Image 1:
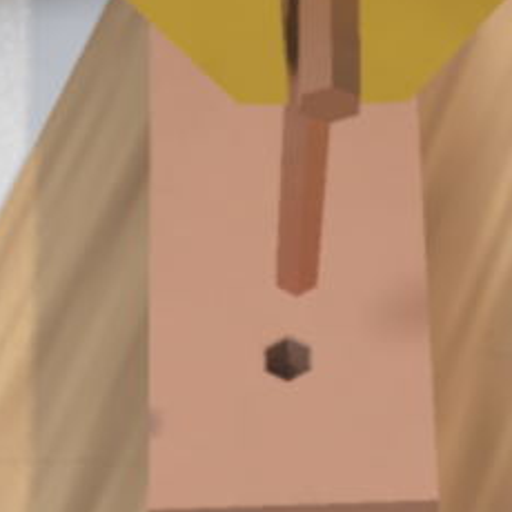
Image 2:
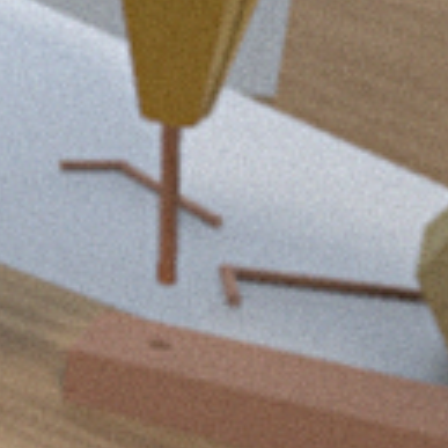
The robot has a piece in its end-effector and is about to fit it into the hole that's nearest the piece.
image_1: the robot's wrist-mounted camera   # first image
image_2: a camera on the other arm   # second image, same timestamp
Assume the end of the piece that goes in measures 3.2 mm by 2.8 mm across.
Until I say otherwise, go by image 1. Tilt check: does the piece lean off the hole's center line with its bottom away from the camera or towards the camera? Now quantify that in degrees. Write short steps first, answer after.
If it were straight, the piece would be seen about 34° from end-on
It's seen about 28° from end-on
Its top leans 34 - 28 = 6° towards the camera, so its bottom points away from the camera
Final answer: 6° away
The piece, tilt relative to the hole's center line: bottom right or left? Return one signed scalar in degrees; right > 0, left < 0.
-3
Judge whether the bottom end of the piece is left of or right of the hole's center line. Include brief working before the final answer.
Bottom at (296, 277), hole at (287, 358)
Gap along the axis ≈ 10.5 mm
Pushed straight in, it lands at (301, 359)
Its miss has a component of 13.8 px right
Scale that way ≈ 13.95 px/mm
Offset = 13.8 / 13.95 = 1.0 mm
Final answer: right
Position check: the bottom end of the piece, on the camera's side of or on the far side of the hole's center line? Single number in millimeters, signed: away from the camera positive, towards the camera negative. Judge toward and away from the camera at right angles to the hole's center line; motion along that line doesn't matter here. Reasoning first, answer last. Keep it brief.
Image 1: bottom at (296, 277), hole at (287, 358)
Image 2: bottom at (166, 283), hole at (159, 344)
Let g be the gap along the axis, d the offset away from image 1's camera, and s the offset to the right in image 1
s ≈ 1.0 mm
In image 1 it looks 5.4 mm out along the axis: 0.53 g + 0.85 d = 5.4
In image 2 it looks 9.5 mm out along the axis: 0.93 g - 0.05 d - 0.35 s = 9.5
Solving: g = 10.6 mm, d = -0.2 mm
Final answer: -0.2
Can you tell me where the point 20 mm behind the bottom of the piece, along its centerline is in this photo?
(306, 120)
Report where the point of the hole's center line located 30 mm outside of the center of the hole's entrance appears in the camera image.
(269, 97)
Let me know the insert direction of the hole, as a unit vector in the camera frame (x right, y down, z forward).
[0.00, 0.44, 0.90]
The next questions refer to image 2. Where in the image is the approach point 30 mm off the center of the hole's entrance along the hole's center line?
(186, 161)
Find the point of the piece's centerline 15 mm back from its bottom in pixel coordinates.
(169, 190)
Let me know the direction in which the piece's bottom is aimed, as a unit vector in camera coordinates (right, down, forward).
[0.03, 0.96, 0.28]
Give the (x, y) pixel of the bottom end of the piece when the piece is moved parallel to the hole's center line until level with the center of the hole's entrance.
(157, 346)
